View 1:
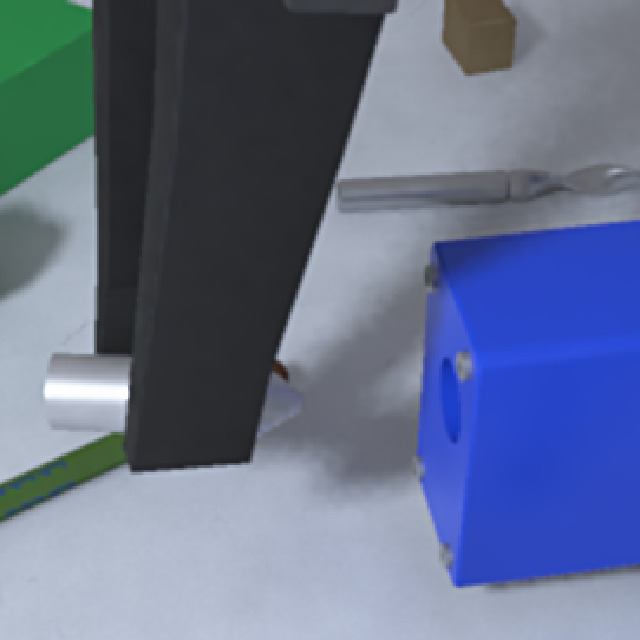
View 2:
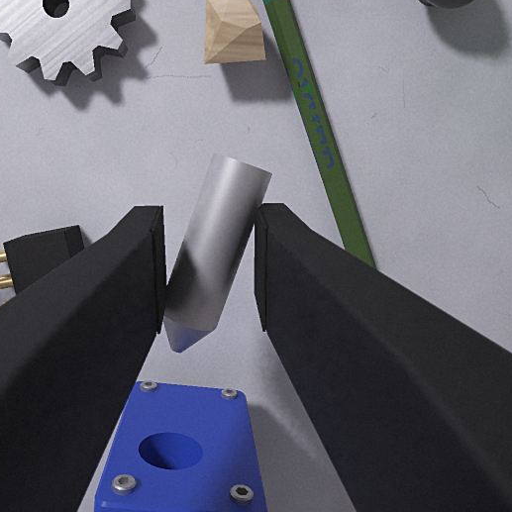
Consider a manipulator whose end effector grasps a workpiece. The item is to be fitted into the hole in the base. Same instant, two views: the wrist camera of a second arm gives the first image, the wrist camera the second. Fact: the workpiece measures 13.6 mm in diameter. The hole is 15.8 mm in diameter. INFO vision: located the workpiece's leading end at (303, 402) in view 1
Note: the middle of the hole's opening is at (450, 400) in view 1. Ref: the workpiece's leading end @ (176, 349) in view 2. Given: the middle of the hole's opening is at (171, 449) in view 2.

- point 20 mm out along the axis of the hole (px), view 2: (179, 371)
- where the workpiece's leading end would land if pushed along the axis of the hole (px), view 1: (453, 384)
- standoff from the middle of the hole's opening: 27 mm
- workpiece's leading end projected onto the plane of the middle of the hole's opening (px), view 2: (164, 460)
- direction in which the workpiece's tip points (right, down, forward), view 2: [-0.33, 0.94, 0.12]
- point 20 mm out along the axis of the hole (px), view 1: (341, 413)
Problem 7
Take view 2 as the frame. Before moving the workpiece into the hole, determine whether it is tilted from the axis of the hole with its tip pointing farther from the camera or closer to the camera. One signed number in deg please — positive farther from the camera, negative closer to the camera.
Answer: 0.8
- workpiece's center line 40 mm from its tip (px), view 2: (236, 182)
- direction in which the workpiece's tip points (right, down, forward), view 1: [1.00, 0.05, -0.06]
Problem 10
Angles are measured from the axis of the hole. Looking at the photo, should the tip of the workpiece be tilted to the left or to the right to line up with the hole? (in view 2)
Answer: To the right.
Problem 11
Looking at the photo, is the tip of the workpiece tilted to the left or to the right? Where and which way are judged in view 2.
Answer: To the left.
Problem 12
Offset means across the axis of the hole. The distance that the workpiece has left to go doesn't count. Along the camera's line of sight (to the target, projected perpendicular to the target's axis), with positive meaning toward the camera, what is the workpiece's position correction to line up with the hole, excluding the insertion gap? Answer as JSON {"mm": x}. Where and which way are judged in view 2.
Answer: {"mm": -5}
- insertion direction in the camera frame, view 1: [0.99, -0.13, 0.09]
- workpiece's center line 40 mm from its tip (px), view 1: (78, 392)
